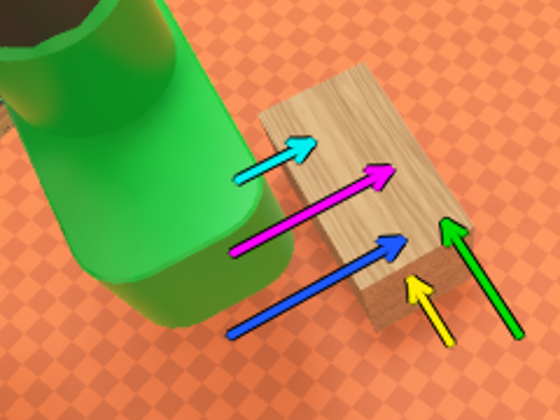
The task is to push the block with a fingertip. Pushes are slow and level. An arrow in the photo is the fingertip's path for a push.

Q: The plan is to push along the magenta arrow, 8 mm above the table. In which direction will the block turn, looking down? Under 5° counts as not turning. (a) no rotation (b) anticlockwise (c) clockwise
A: c
